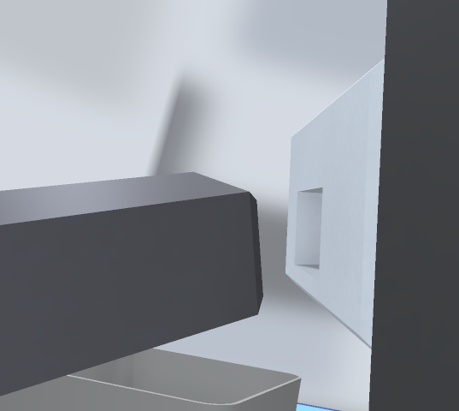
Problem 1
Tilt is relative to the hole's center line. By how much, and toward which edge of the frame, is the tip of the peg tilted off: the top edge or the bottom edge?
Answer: 11.7° toward the top edge
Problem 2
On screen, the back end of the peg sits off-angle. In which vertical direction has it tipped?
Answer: Down
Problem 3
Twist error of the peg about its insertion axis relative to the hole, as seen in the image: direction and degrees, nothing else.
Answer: clockwise 11.0°
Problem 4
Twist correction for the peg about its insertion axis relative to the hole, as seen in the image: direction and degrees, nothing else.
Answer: counterclockwise 11.0°
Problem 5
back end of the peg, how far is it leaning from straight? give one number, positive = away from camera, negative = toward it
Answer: -16.6°
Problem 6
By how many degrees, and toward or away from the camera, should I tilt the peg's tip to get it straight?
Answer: 16.6 degrees, toward the camera.
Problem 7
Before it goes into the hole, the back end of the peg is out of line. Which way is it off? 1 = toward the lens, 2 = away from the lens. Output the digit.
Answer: 1
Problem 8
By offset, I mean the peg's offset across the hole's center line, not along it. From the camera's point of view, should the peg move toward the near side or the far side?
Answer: Toward the far side.
